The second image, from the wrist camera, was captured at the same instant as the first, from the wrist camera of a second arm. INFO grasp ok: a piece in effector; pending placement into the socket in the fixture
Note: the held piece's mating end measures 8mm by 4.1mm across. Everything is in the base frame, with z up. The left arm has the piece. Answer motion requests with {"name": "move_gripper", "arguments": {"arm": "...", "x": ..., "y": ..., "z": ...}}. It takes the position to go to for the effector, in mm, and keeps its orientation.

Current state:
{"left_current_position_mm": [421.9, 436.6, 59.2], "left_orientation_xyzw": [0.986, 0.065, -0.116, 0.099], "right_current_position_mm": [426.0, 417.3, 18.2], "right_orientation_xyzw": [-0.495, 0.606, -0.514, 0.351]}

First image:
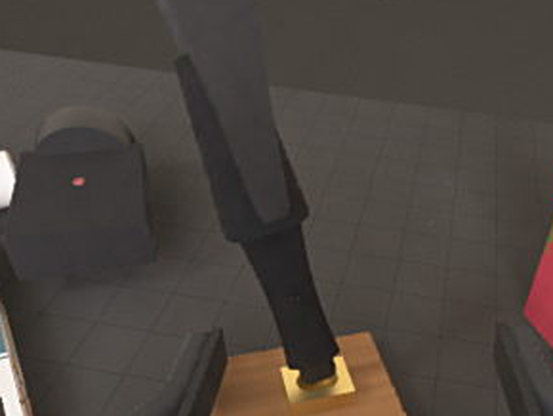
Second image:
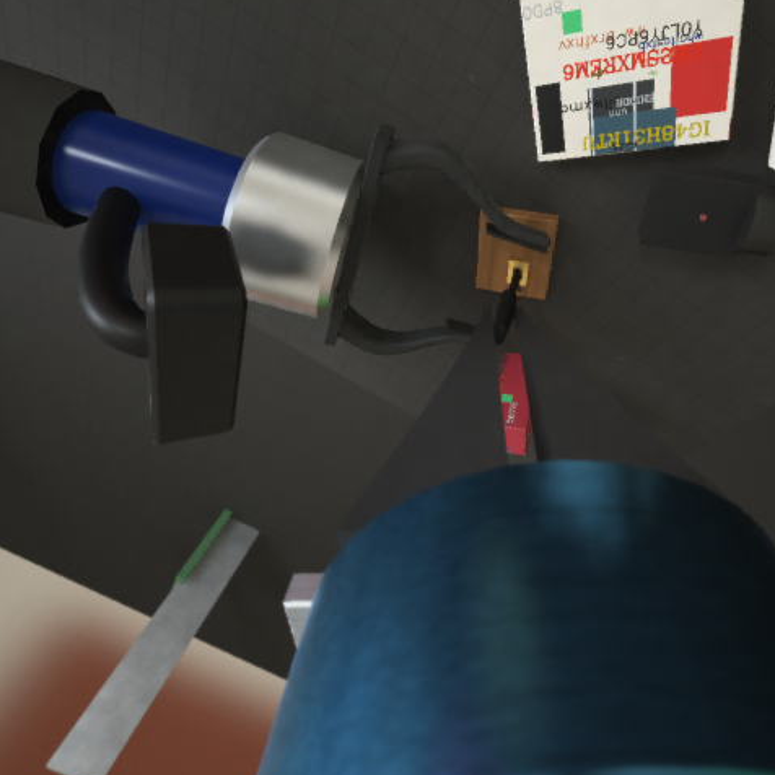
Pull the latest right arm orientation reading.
[-0.495, 0.606, -0.514, 0.351]
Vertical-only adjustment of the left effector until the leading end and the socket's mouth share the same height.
{"name": "move_gripper", "arguments": {"arm": "left", "x": 421.9, "y": 436.6, "z": 57.7}}
